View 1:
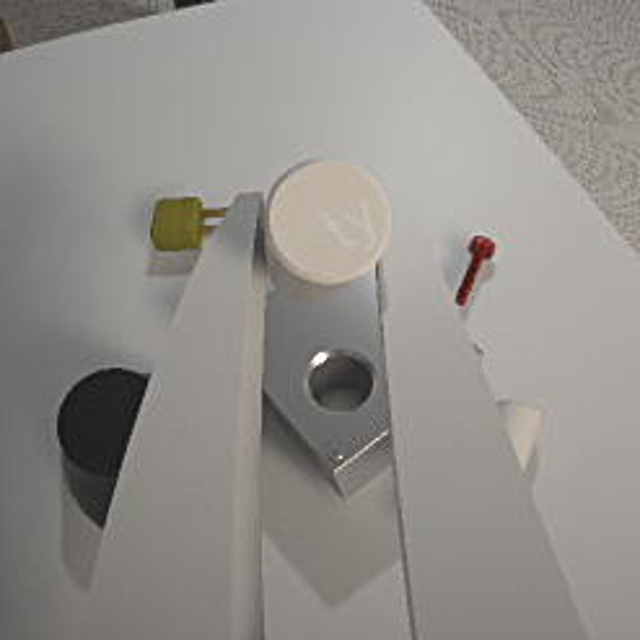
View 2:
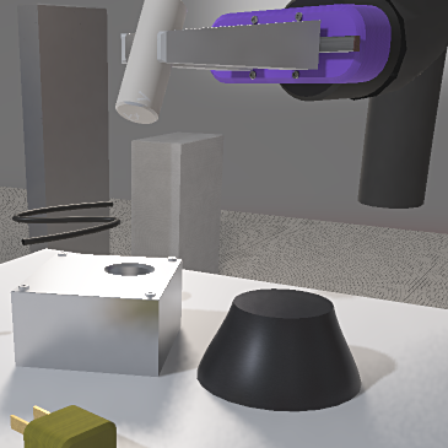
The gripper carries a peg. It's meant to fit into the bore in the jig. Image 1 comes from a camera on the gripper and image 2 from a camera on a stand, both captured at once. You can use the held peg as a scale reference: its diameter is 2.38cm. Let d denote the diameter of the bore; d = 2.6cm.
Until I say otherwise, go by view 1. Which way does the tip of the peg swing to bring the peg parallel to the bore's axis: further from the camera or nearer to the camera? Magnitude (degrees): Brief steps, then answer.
If it were straight, the peg would be seen about 38° from end-on
It's seen about 8° from end-on
Its upper end leans 38 - 8 = 30° nearer to the camera, so its tip points further from the camera
Answer: nearer, 30°
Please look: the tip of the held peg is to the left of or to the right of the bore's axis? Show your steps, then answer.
Tip at [308, 262], bore at [340, 381]
Gap along the axis ≈ 84.7 mm
Pushed straight in, it lands at [336, 389]
Its miss has a component of 5.7 px to the left
Scale that way ≈ 2.52 px/mm
Offset = 5.7 / 2.52 = 2.3 mm
Answer: left
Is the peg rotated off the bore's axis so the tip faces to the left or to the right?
left
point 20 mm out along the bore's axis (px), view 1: [335, 357]
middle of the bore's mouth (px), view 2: [129, 269]
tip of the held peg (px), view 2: [136, 114]
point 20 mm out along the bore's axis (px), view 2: [129, 234]
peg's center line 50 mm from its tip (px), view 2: [159, 28]
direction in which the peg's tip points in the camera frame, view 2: [-0.25, 0.96, -0.10]
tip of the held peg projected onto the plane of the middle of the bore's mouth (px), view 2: [136, 268]
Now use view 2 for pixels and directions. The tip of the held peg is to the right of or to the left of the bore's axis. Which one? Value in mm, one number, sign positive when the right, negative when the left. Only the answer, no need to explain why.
3.9
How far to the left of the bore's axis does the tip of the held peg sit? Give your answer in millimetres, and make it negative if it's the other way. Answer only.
-3.9
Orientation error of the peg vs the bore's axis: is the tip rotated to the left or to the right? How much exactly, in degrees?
left, 15°
